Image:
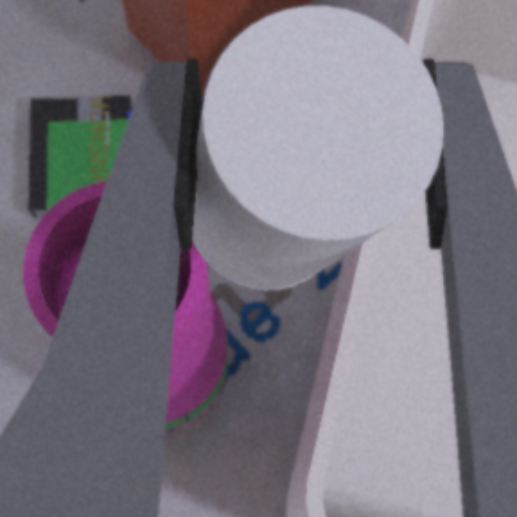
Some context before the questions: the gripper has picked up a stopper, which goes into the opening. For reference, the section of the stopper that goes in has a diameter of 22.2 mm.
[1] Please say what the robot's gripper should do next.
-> Swing the stopper's back end 7° left and 3° up in the image, pivoting on its bottom. Shift the stopper 22 mm left and 2 mm down in the image. Then guide it straight in.
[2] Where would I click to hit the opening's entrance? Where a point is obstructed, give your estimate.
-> (115,267)
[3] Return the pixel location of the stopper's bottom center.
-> (266,210)
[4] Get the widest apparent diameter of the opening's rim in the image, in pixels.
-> 154 px
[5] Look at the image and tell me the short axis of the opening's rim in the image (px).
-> 146 px
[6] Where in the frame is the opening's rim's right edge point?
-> (191,268)
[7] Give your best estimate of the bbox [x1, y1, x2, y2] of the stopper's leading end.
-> [187, 134, 345, 290]
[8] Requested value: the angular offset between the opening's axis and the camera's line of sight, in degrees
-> 14°
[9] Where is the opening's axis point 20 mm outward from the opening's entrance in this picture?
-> (100,233)
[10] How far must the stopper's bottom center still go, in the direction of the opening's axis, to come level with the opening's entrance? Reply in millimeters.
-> Hard to tell from nearly end-on: about 10 to 29 mm. A side view would help.
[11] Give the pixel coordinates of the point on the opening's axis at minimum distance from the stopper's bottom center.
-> (94,222)
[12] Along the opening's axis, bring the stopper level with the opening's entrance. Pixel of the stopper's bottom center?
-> (262,256)
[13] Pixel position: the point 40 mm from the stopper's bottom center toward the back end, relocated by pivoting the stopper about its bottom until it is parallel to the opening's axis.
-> (276,100)
